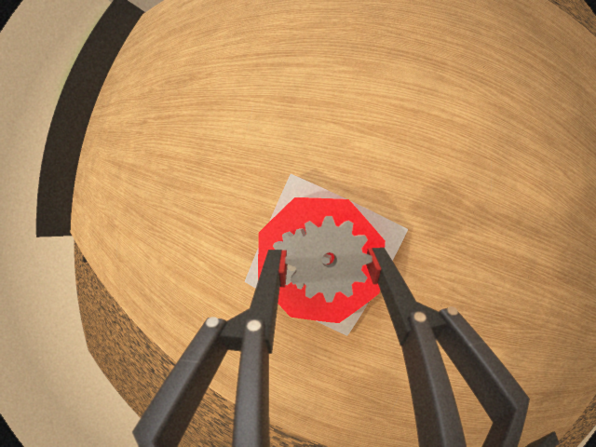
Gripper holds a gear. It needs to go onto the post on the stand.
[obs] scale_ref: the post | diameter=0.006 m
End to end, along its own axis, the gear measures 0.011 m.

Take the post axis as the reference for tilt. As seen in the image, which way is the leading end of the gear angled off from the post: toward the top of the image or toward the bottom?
bottom
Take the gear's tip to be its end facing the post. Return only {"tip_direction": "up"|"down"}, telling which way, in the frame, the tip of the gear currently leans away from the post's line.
{"tip_direction": "down"}
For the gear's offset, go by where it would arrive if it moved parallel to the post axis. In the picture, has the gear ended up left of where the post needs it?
No
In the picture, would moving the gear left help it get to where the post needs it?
Yes
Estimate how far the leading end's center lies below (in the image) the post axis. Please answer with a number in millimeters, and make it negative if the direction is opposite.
-9
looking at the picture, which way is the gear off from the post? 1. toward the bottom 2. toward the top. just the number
2
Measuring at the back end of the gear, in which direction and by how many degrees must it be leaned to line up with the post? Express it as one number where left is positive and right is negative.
+12°
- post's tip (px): (291, 266)
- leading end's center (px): (327, 257)
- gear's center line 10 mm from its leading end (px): (329, 259)
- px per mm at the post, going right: 1.6
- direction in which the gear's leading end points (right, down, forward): [0.01, 0.05, 1.00]
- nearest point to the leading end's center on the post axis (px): (285, 271)
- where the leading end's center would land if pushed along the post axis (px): (329, 253)
